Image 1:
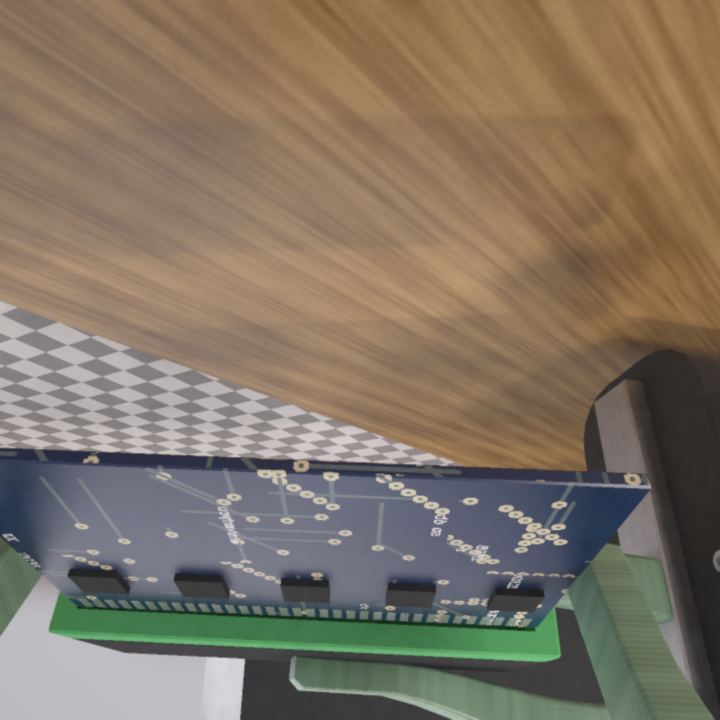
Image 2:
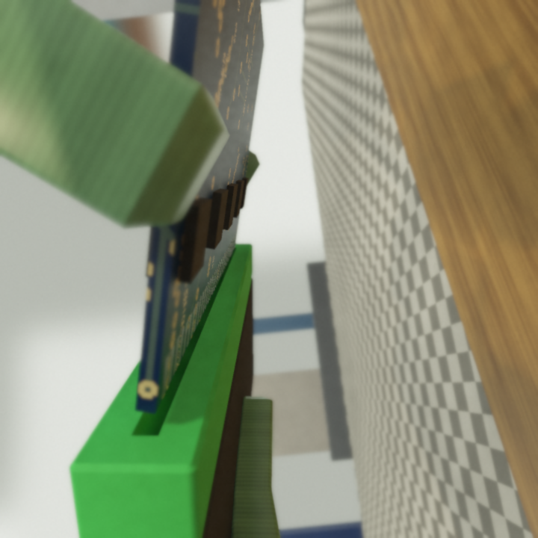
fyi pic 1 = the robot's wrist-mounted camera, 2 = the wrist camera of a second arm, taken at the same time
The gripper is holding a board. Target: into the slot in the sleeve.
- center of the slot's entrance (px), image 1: (306,612)
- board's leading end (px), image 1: (306,611)
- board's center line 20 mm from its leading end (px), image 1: (296,561)
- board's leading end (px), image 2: (210,287)
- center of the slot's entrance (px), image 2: (210,292)
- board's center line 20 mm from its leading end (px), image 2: (228,156)
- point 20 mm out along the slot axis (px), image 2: (206,161)
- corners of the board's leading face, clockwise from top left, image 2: (228,245), (235,247), (159,405), (140,402)
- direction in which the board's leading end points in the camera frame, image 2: [-0.16, 0.96, 0.24]
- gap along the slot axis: 1.0 mm
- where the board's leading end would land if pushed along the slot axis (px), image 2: (210,292)
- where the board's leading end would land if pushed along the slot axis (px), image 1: (306,612)
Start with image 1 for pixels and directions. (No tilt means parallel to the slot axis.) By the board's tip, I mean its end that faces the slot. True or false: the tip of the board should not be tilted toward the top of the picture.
False
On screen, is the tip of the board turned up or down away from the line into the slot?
down
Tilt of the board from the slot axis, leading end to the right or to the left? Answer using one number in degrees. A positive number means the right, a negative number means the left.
1
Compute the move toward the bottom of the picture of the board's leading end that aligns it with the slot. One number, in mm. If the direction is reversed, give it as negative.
0.0
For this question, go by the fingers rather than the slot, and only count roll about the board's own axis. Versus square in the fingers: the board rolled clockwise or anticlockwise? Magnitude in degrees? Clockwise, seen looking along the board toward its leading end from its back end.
0°
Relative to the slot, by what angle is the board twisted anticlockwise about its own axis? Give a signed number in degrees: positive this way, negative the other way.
0
